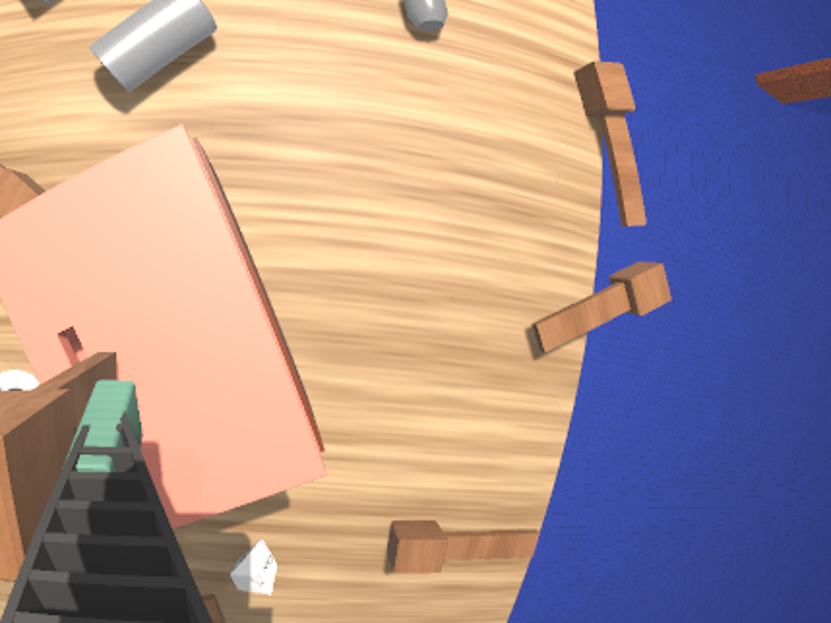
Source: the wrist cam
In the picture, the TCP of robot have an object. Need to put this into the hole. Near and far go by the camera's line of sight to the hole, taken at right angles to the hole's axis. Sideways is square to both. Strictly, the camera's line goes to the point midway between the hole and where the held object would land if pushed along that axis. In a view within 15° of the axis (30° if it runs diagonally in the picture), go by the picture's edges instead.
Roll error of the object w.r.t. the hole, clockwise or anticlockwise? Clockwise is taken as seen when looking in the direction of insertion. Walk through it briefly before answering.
Across its tip, its midline runs from [106, 352] to [109, 402]
Matched to the hole, that would run from [97, 354] to [118, 400]
So it's rolled about 22° clockwise
Final answer: Clockwise

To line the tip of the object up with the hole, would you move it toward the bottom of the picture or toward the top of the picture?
Up

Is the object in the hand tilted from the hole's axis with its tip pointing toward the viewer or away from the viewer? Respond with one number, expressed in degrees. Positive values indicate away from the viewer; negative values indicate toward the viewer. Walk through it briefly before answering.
Tip at [108, 377]
50 mm back along its center line: [50, 423]
If it were straight, that would be at [42, 427]
The difference has a component of 8.4 px toward the viewer
At about 3.94 px/mm, that's 8.4 / 3.94 = 2.1 mm
Its rear end leans asin(2.1 / 50) = 2° that way, so its tip points away from the viewer
Final answer: 2

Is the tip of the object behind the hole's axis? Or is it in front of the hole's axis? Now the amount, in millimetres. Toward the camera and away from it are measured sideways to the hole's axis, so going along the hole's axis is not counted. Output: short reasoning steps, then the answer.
Tip at [108, 377], hole at [75, 353]
Gap along the axis ≈ 2.7 mm
Pushed straight in, it lands at [110, 375]
Its miss has a component of 19.0 px toward the viewer
Scale that way ≈ 2.95 px/mm
Offset = 19.0 / 2.95 = 6.4 mm
Final answer: In front, 6.4 mm

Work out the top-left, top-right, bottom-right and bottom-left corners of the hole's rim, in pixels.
[56, 334], [73, 325], [94, 372], [77, 379]

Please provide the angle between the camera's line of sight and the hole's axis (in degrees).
23 deg
